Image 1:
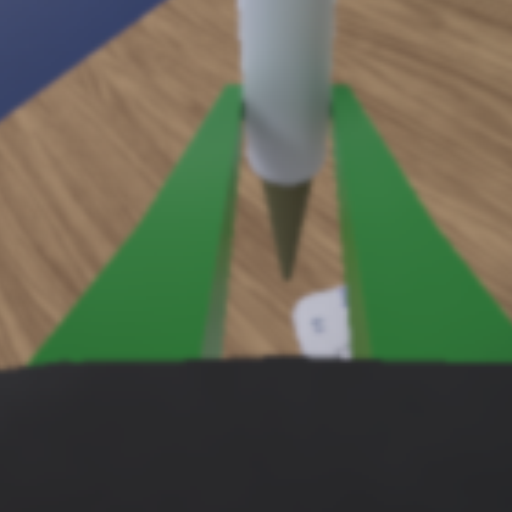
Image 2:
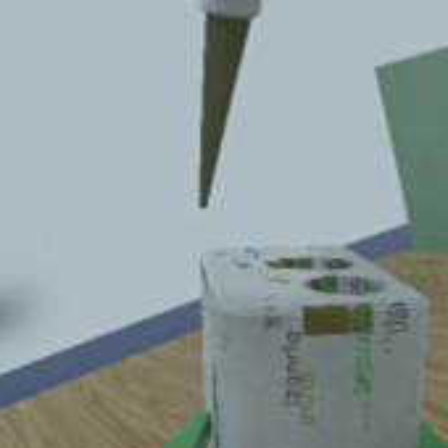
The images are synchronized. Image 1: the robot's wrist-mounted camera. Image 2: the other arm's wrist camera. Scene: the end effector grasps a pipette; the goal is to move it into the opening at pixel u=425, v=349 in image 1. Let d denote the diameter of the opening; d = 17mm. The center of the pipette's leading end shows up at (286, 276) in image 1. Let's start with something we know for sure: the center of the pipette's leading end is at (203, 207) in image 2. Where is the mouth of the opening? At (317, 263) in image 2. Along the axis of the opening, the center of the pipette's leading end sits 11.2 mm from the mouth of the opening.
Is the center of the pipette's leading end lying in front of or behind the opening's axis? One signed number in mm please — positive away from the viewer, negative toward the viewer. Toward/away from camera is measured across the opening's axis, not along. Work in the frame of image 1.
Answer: 19
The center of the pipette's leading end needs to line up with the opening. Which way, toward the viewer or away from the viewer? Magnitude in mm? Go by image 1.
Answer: Toward, 19 mm
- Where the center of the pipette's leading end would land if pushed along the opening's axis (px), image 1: (294, 306)
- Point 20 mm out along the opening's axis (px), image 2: (319, 177)
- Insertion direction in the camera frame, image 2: [-0.01, 0.96, 0.27]
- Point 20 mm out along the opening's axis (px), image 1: (420, 294)
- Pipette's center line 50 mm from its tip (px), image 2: (229, 12)
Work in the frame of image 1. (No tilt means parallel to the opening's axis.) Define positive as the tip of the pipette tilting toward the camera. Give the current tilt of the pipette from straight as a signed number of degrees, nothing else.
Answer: -15
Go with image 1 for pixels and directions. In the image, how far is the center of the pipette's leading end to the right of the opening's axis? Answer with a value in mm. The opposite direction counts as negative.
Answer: -27
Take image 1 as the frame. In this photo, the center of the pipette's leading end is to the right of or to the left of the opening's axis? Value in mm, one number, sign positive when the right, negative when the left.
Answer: -27
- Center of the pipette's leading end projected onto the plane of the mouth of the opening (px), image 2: (203, 250)
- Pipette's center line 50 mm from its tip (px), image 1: (287, 152)
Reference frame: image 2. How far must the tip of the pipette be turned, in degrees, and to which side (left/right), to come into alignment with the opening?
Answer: 8 degrees, right
